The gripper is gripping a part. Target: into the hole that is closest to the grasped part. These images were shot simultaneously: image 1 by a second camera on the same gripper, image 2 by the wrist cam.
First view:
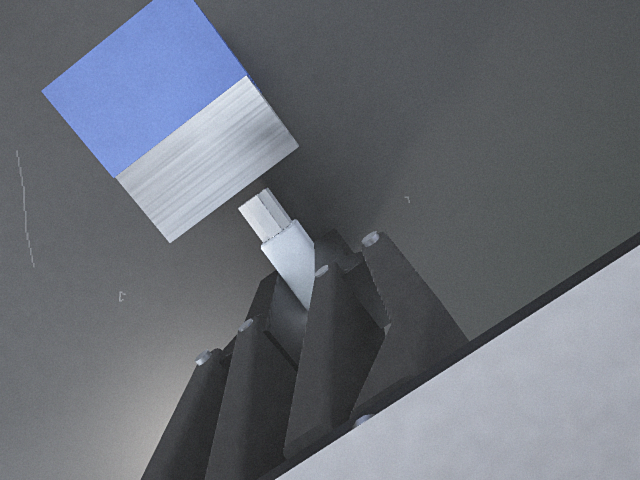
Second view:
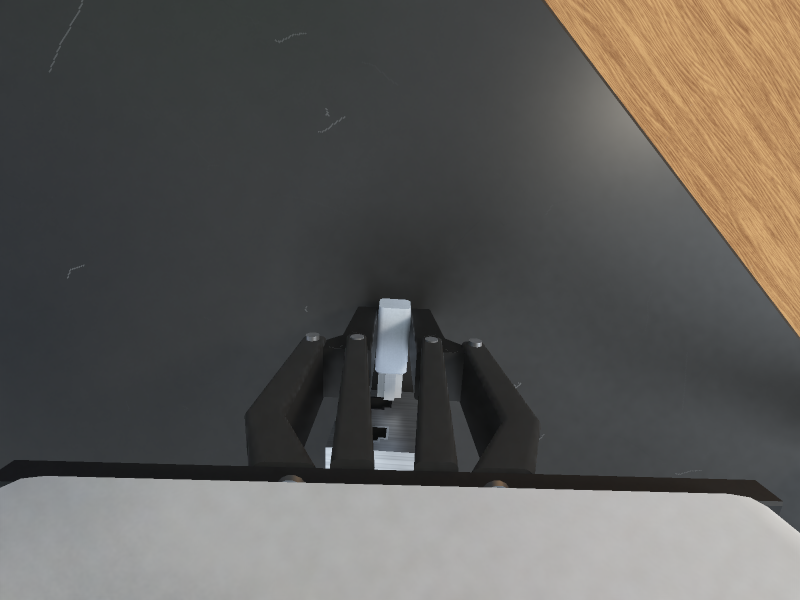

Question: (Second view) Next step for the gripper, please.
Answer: Swing the part's tail end 3° to the far side, pivoting on its tip. Roll it 3° clockwise, as seen from its tail end. Shift the part 5.5 mm left and 0.8 mm to the far side. Then push it straight in.
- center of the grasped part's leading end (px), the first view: (252, 197)
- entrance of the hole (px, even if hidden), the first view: (256, 176)
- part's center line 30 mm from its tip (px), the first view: (303, 266)
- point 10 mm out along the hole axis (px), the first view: (274, 199)
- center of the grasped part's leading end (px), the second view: (389, 394)
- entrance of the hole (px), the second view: (377, 401)
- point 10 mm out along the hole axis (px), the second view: (378, 383)
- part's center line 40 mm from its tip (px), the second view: (394, 318)
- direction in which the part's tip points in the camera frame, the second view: [-0.07, 0.95, 0.32]
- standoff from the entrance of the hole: 5.0 mm
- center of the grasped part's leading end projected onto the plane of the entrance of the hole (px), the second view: (388, 403)
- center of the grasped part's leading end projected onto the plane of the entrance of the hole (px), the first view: (243, 185)
